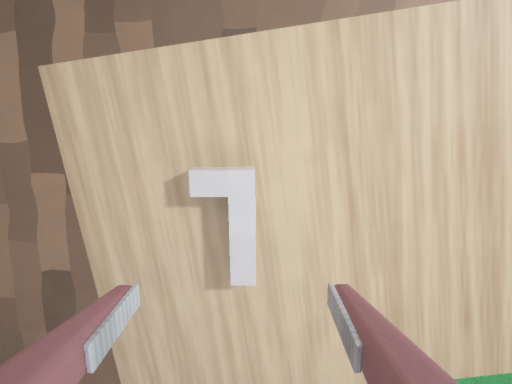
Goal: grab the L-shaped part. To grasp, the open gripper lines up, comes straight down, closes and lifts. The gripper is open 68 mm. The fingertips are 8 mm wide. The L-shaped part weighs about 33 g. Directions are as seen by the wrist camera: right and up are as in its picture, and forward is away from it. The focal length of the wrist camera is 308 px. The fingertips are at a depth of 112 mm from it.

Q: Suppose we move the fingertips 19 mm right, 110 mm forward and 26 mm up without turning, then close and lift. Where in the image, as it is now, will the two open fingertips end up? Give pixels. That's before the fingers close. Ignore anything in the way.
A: (224, 207) and (318, 206)

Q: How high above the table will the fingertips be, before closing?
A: 4 mm

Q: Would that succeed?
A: Yes
